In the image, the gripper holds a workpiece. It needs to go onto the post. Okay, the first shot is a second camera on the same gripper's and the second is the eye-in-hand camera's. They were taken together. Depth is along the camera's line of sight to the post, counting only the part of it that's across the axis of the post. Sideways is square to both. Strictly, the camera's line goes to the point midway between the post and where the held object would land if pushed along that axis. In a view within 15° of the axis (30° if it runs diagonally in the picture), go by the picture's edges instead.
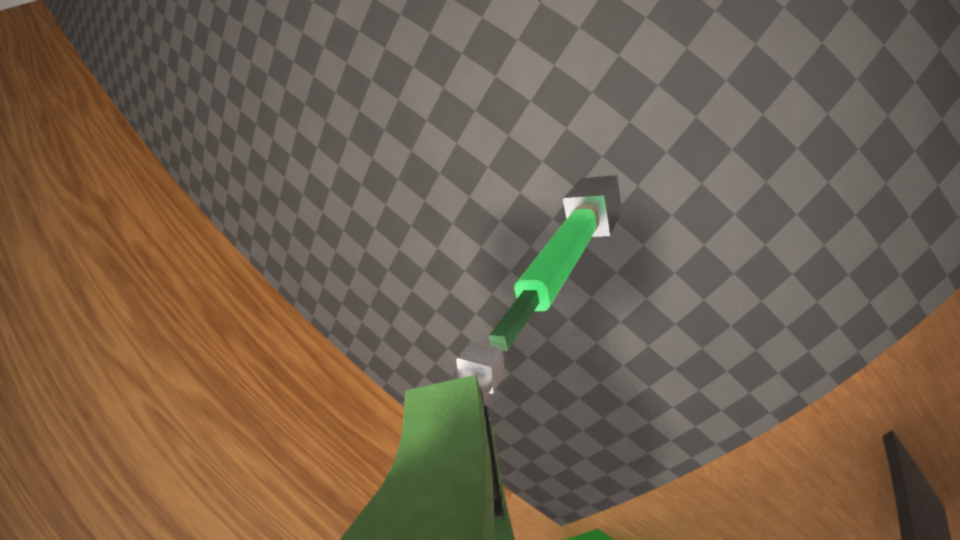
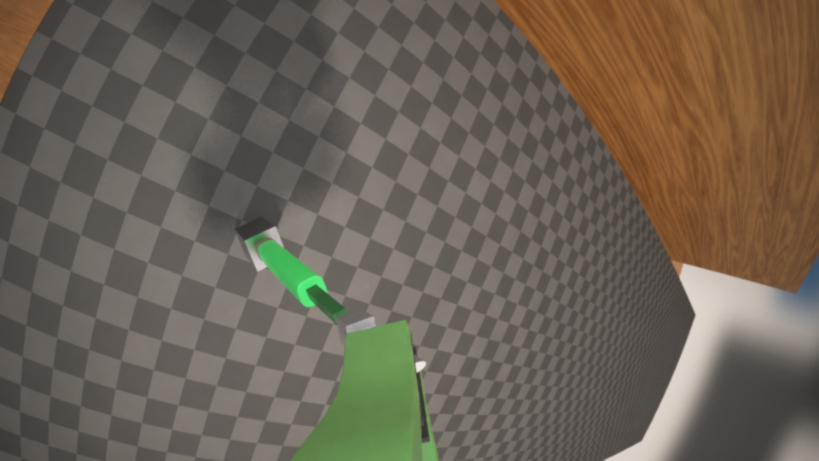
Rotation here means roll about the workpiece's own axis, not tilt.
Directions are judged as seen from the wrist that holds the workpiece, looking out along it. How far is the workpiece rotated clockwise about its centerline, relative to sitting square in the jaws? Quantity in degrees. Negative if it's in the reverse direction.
+11
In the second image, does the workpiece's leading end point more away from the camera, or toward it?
Away
